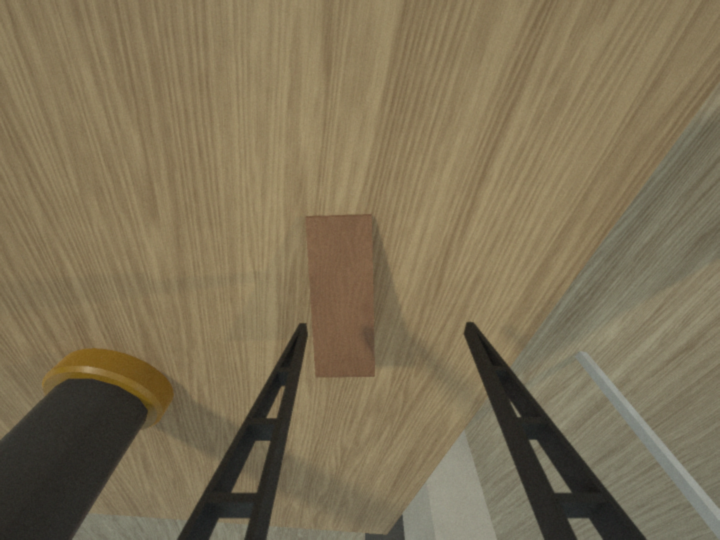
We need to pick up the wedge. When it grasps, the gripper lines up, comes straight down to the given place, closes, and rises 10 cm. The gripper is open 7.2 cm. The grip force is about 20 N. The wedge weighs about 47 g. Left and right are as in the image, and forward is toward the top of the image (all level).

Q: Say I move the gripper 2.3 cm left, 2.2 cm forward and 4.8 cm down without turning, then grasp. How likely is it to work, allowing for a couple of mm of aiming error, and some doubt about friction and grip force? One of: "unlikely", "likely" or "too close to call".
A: unlikely

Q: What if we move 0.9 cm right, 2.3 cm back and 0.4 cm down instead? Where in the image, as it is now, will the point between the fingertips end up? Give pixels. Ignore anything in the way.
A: [400, 354]

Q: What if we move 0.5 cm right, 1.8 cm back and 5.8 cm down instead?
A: [386, 284]

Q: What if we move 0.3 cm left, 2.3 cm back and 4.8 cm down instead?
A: [373, 301]

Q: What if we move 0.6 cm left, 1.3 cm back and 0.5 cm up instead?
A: [372, 357]

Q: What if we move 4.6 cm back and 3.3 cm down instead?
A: [378, 344]

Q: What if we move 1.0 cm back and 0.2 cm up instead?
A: [385, 347]

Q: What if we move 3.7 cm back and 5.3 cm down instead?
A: [377, 312]

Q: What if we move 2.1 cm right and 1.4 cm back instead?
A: [427, 349]
